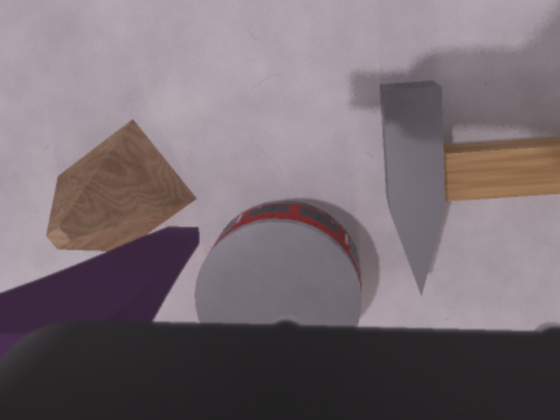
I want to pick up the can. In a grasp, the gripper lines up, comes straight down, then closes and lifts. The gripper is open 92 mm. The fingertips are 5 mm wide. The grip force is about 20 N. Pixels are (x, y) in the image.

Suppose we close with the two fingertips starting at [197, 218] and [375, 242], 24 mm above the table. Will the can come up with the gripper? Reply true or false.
false
